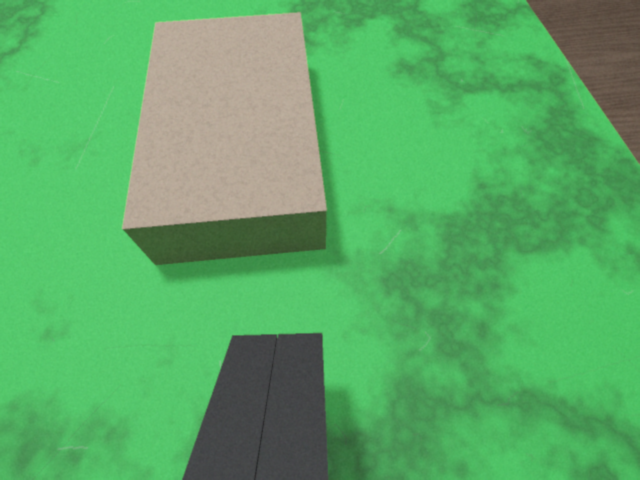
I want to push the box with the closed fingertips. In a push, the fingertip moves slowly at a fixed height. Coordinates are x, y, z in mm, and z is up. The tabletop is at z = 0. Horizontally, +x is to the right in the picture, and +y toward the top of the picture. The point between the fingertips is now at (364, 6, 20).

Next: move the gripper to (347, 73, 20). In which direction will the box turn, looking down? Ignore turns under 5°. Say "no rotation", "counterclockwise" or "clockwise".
no rotation
